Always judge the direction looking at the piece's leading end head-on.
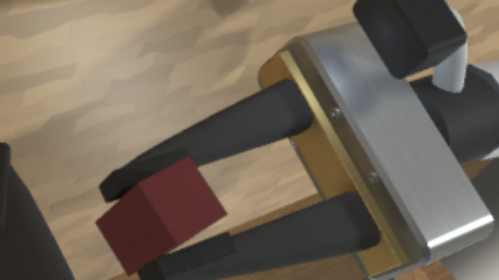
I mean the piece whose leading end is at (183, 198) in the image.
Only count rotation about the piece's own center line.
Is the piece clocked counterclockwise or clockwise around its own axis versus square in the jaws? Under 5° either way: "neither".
counterclockwise

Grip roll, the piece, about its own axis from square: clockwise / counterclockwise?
counterclockwise

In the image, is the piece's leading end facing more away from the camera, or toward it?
toward
